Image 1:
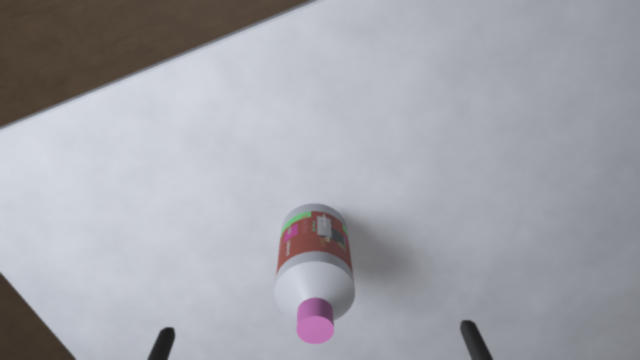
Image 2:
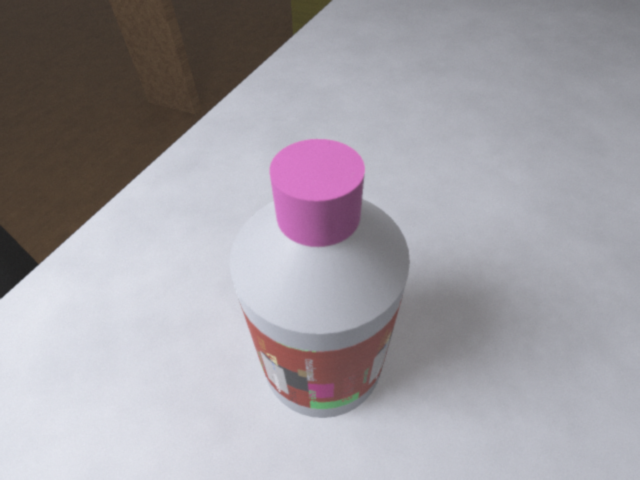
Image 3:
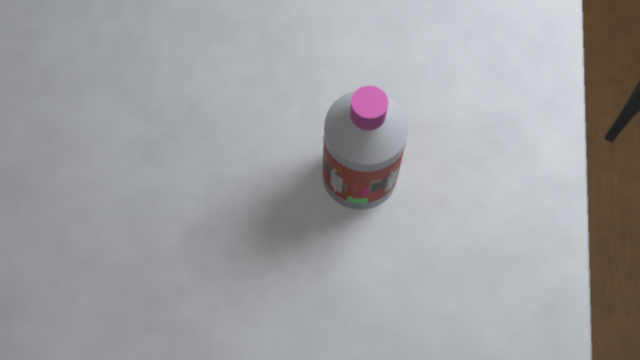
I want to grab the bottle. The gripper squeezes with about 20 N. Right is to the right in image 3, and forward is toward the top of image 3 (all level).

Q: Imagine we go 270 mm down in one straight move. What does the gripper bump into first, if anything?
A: Nothing
